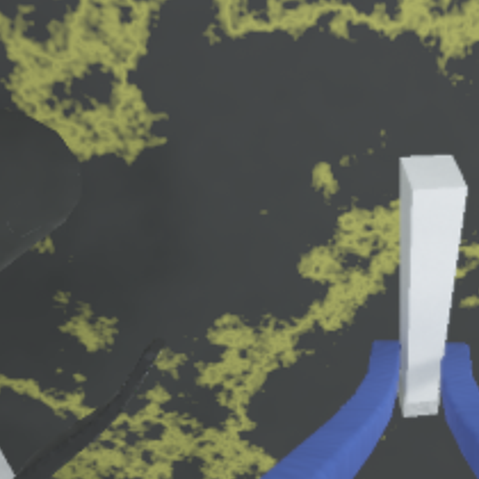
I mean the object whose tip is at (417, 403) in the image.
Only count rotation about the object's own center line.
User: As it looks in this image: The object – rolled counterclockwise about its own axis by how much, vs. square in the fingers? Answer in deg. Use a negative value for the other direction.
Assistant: 12

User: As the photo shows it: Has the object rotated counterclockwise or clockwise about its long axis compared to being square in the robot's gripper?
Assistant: Counterclockwise
